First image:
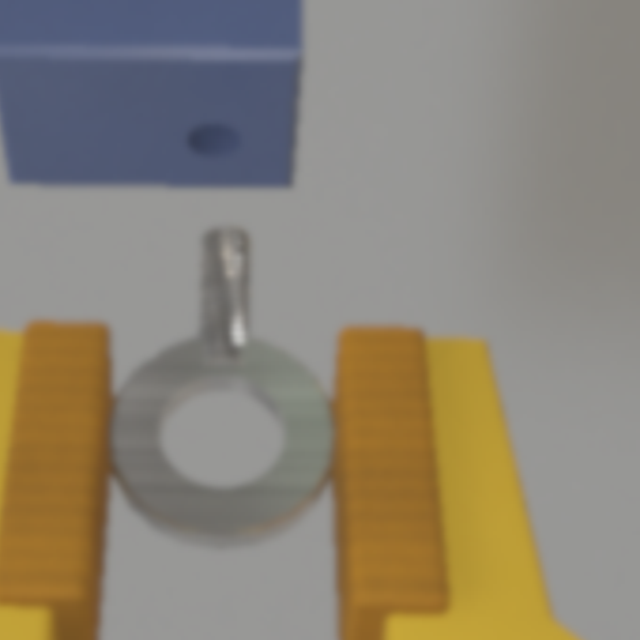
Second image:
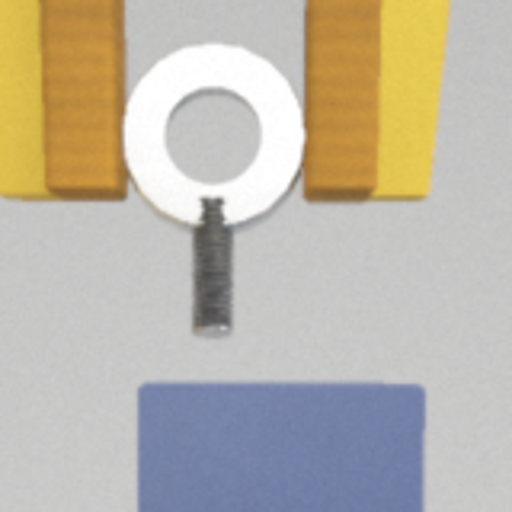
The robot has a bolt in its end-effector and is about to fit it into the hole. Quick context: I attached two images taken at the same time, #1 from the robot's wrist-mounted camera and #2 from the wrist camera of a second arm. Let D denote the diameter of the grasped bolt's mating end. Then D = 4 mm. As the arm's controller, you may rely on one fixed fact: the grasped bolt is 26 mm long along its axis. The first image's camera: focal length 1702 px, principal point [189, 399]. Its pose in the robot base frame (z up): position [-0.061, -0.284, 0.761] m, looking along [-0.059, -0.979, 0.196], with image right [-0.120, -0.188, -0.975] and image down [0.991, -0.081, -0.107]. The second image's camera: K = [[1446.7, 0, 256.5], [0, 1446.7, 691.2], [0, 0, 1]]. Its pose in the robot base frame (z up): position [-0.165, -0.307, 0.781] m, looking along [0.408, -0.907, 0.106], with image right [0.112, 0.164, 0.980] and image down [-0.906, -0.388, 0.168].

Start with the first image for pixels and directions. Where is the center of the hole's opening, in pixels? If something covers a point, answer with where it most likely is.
[214, 140]

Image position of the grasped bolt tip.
[225, 238]

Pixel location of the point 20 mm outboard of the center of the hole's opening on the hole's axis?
[209, 360]

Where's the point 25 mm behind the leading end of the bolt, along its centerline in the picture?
[220, 528]

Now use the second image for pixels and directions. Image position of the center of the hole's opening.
[222, 404]

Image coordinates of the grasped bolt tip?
[212, 334]

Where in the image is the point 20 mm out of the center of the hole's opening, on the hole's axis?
[223, 180]

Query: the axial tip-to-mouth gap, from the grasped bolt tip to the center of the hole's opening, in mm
7.0 mm

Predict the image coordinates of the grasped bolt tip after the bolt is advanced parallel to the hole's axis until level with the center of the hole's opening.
[212, 411]

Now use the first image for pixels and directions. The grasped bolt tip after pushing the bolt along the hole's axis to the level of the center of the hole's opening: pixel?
[226, 165]

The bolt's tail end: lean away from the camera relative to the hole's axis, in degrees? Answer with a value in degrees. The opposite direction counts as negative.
0

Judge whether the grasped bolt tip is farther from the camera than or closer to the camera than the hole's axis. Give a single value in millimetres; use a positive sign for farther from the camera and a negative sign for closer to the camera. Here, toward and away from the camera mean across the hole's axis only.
3.3

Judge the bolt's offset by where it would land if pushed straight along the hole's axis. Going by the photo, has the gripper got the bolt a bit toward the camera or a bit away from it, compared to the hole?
A bit away from the camera, 3.3 mm.

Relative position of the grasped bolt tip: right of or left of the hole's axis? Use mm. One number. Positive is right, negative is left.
1.0

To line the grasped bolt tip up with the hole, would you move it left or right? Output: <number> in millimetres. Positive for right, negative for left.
-1.0

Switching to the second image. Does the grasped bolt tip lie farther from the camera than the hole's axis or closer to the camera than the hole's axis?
farther
